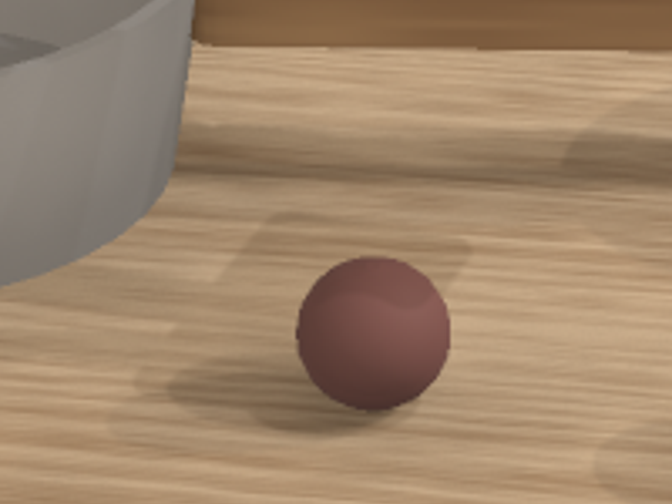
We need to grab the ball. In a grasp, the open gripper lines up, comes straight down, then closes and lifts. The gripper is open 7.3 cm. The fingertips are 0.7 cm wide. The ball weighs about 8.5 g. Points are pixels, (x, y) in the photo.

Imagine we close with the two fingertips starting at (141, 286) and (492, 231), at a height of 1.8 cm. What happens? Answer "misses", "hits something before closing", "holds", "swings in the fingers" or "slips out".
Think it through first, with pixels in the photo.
Way in: clear.
Between the pads: nothing. They close 1.0 cm to the side of it.
Answer: misses
